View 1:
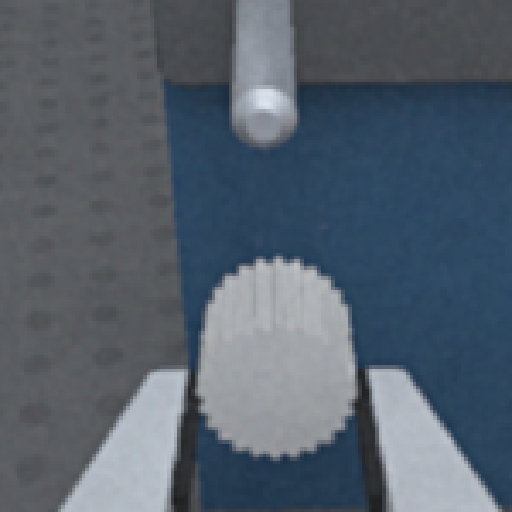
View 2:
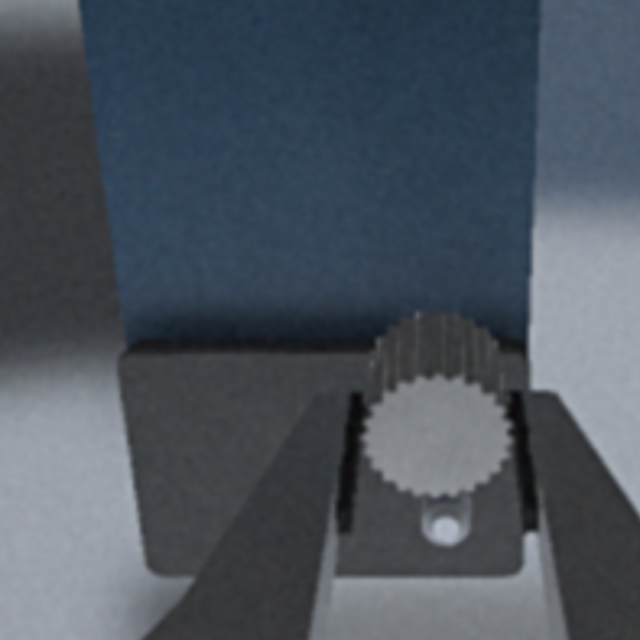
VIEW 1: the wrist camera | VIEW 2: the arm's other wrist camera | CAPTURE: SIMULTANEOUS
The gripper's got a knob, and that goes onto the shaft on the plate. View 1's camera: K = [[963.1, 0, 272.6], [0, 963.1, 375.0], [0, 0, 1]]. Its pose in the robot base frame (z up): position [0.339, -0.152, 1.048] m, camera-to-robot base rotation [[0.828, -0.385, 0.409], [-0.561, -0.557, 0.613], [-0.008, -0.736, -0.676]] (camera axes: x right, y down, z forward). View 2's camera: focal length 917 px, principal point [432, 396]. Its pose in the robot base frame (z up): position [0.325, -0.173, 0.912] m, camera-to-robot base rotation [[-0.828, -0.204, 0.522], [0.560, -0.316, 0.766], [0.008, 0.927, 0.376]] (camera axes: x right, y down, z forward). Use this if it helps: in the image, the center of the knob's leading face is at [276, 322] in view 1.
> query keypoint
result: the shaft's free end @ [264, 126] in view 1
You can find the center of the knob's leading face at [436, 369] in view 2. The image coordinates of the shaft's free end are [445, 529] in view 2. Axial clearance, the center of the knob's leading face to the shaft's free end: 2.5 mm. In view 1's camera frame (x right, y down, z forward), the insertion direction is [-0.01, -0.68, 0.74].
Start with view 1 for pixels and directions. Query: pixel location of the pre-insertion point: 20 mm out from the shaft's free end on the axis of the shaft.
[264, 215]

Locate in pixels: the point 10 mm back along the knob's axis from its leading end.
[276, 359]

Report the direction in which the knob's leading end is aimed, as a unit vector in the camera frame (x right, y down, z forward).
[0.00, -0.53, 0.85]

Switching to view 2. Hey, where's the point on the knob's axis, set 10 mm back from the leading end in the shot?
[437, 404]

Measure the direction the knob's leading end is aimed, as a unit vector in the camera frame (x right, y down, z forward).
[0.00, -0.53, 0.85]

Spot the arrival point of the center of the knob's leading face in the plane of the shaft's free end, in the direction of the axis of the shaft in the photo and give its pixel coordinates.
[436, 363]

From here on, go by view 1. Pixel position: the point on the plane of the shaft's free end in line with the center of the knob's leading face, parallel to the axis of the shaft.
[276, 311]

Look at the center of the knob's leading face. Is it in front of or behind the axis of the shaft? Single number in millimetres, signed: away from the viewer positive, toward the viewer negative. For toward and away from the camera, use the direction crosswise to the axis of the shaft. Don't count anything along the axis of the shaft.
29.5

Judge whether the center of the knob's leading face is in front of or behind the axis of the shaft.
behind

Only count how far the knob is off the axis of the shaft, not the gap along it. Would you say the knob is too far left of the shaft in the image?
No

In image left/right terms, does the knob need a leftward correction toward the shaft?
Yes

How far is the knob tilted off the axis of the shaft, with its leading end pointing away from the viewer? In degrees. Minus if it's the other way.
10.2

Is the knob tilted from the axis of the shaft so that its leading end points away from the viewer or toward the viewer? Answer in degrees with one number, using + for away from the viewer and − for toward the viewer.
10.2

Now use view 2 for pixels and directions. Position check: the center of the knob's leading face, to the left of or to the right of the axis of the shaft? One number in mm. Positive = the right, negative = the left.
-1.5

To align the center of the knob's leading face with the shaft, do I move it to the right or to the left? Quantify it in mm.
1.5 mm right
